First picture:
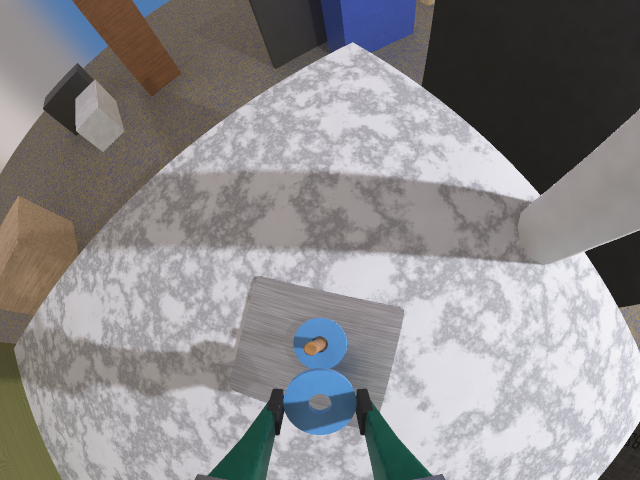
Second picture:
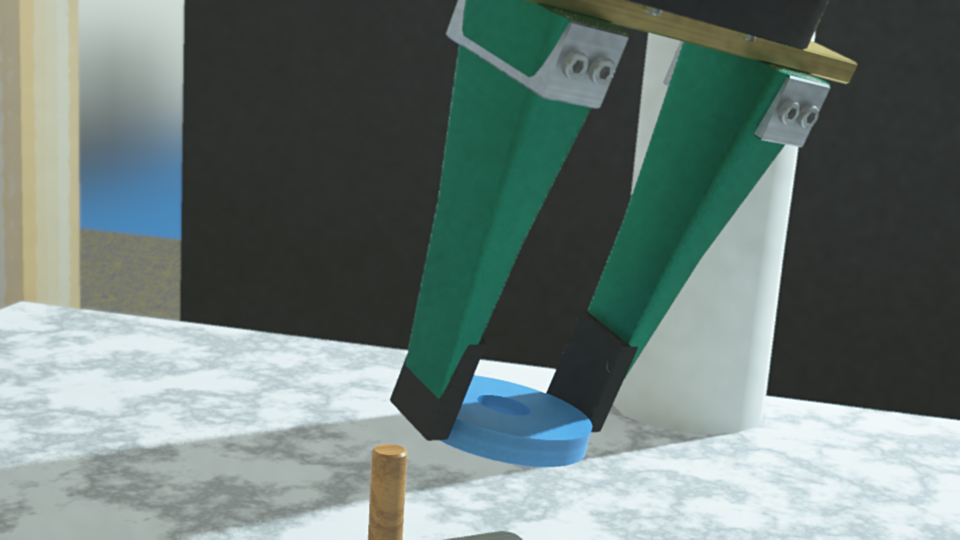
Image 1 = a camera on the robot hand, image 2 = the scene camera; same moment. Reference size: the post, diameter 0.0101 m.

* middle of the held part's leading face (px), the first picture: [319, 400]
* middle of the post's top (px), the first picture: [310, 349]
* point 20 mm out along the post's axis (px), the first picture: [305, 351]
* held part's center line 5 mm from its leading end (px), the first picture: [319, 402]
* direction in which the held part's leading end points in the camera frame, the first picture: [0.00, 0.20, 0.98]
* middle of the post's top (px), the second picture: [389, 449]
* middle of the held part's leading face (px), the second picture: [497, 431]
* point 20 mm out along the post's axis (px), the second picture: [393, 381]
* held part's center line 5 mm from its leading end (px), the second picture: [502, 413]
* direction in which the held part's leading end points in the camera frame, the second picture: [-0.23, 0.96, 0.19]
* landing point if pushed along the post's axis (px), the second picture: [494, 483]
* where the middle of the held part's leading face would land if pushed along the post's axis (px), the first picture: [322, 395]

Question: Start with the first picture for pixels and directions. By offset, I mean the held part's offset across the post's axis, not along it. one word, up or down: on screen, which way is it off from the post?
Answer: down

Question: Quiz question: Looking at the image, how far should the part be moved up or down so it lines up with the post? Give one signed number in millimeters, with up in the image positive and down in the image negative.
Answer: +35 mm

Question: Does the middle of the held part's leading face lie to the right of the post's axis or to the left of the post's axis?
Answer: right

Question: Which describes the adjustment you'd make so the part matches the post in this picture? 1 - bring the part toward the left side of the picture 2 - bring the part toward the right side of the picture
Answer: 1

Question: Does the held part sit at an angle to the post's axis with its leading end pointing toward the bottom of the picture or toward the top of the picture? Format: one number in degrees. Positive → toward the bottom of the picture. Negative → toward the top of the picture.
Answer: -5

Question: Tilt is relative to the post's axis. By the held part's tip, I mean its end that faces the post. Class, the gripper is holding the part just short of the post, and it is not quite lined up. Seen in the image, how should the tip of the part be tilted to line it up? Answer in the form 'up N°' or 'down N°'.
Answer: down 5°

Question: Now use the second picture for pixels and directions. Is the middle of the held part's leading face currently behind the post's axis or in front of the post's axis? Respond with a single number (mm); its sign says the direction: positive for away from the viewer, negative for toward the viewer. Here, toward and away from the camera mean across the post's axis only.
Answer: -21

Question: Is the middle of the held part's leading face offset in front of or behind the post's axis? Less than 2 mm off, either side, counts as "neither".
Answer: in front
